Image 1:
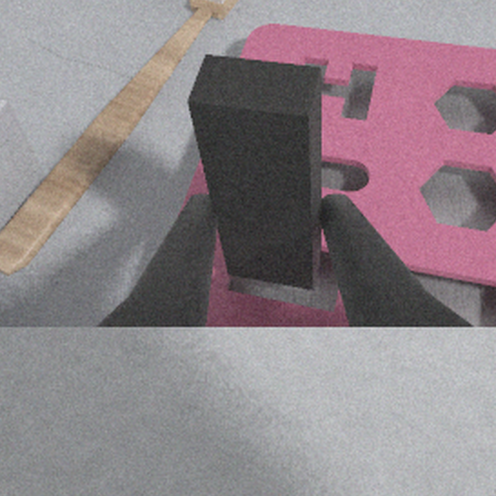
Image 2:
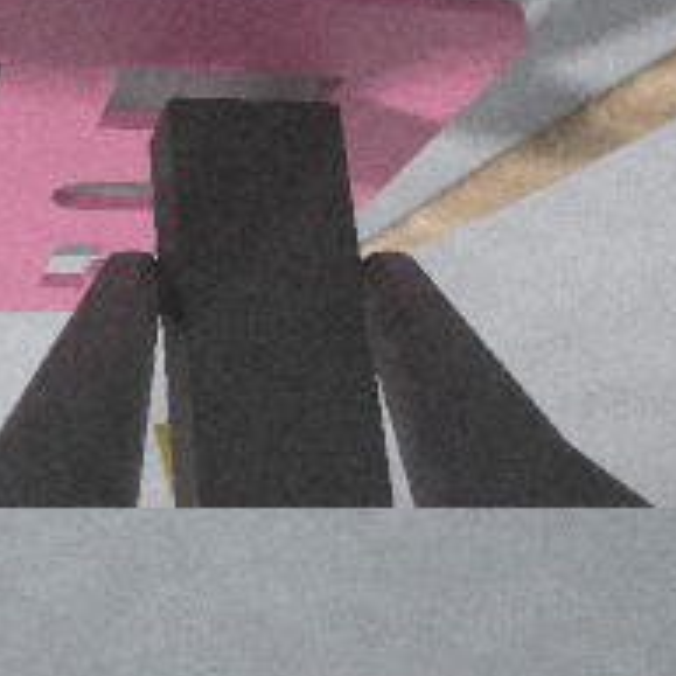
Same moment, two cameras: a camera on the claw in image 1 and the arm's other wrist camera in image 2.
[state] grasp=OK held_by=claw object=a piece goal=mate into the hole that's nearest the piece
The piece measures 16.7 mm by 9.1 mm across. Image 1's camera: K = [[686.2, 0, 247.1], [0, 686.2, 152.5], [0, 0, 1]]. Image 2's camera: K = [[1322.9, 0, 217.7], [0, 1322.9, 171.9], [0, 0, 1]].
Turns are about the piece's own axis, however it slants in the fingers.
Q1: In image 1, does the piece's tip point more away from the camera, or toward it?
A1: Away

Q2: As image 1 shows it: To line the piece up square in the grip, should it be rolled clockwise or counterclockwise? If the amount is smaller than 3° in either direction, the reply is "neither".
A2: Counterclockwise
